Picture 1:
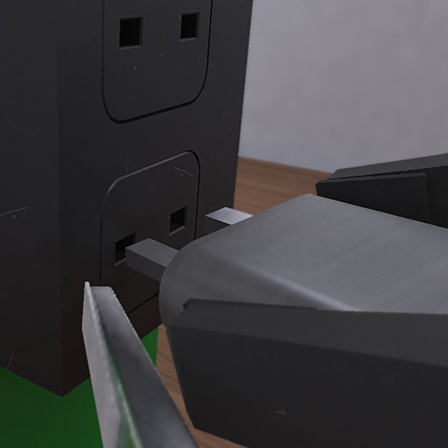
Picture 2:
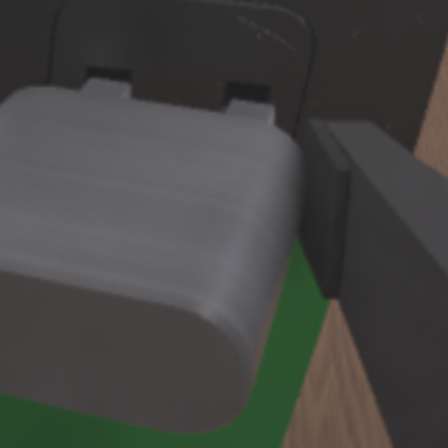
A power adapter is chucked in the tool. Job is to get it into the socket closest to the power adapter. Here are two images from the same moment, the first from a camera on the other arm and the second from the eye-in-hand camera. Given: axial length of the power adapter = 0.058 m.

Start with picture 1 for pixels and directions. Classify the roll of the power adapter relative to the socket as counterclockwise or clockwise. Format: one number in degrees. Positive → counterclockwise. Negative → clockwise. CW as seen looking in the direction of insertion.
6

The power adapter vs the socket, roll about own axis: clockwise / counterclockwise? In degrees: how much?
Counterclockwise, 6 deg

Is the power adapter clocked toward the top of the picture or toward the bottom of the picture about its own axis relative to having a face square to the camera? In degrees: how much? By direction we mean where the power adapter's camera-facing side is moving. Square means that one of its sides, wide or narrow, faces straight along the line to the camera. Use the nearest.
Down, 34 deg

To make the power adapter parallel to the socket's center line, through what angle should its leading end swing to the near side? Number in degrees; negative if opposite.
17

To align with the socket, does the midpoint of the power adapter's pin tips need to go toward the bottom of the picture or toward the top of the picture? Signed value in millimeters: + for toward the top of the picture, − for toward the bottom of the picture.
-1.0
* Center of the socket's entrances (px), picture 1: (153, 233)
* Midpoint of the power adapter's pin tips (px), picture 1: (176, 234)
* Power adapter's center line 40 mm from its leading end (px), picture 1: (353, 305)
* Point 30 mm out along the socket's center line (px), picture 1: (293, 267)
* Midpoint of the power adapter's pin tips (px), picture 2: (180, 101)
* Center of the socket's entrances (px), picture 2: (177, 90)
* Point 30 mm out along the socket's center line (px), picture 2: (189, 202)
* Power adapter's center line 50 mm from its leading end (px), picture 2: (69, 299)
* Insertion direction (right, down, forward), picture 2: [0.02, -0.49, 0.87]
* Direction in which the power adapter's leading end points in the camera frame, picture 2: [0.32, -0.43, 0.84]
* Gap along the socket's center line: 5.5 mm
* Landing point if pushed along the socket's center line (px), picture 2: (178, 84)
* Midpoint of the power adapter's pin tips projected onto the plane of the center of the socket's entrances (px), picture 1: (153, 229)
